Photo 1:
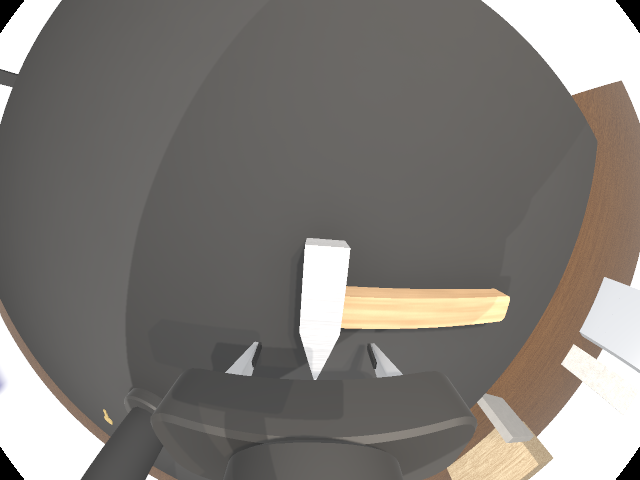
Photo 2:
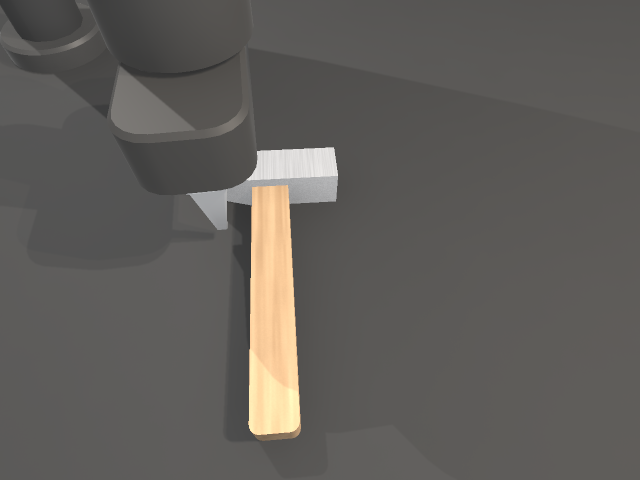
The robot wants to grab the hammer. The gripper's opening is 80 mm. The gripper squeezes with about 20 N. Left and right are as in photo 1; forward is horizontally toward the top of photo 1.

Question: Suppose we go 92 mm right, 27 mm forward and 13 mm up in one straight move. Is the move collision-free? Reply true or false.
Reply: false
